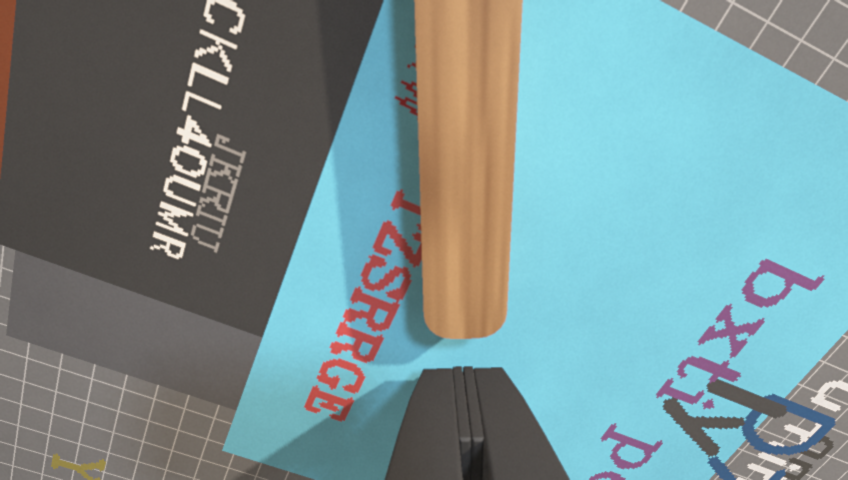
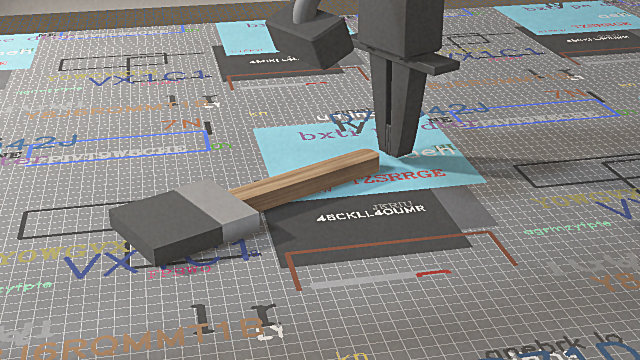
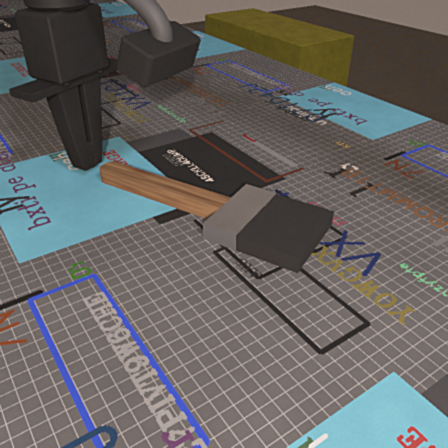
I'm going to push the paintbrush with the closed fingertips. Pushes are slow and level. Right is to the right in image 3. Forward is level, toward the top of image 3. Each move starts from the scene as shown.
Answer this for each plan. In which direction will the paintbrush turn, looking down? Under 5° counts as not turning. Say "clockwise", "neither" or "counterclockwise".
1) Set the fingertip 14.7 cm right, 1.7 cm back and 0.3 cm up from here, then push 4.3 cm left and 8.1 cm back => neither
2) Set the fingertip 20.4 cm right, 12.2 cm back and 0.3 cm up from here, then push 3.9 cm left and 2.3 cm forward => neither
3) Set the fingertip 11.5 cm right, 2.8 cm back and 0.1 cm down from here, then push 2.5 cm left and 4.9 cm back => counterclockwise
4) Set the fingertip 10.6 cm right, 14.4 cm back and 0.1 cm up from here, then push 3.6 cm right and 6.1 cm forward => counterclockwise
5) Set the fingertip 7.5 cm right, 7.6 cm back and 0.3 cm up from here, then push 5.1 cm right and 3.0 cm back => counterclockwise
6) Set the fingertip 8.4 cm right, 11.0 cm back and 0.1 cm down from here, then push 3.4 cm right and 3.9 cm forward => neither
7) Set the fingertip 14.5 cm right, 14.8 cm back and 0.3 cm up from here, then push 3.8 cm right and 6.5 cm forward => counterclockwise
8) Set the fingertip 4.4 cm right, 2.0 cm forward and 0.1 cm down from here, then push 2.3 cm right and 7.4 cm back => counterclockwise
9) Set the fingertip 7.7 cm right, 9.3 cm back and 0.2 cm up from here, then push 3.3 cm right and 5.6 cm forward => clockwise
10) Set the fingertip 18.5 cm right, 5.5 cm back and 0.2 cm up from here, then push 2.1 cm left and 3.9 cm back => clockwise
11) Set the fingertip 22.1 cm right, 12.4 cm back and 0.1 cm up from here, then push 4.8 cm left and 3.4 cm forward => neither
